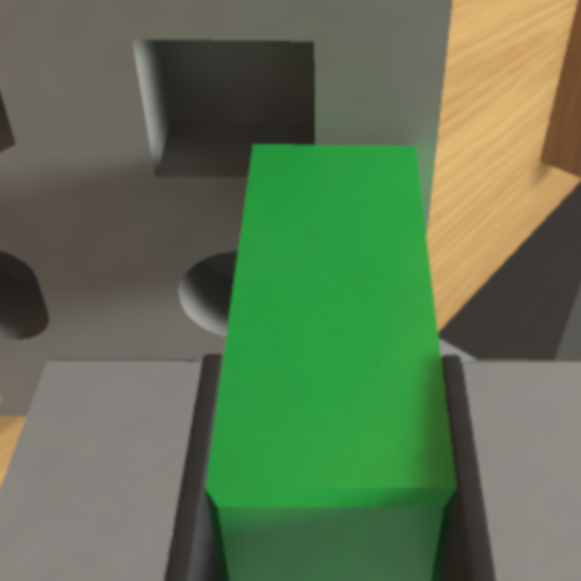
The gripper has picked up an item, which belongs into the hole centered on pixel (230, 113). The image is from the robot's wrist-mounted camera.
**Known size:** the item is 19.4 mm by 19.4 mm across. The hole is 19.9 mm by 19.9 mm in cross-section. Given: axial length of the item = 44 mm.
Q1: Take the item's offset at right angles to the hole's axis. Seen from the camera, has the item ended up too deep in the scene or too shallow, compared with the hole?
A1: Too deep
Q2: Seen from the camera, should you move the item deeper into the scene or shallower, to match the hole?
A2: Shallower
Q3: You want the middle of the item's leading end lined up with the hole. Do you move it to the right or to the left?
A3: Left
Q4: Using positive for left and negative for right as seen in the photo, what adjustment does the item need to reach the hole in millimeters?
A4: +14 mm
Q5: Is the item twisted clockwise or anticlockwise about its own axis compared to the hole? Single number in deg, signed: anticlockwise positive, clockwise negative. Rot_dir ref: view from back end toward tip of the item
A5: 0
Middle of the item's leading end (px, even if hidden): (334,199)
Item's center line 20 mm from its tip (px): (332,326)
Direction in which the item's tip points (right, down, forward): [-0.01, -0.60, 0.80]
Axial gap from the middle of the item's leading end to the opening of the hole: 0 mm
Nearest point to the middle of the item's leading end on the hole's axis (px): (229,113)
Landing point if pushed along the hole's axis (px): (334,198)
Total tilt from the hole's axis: 0 deg
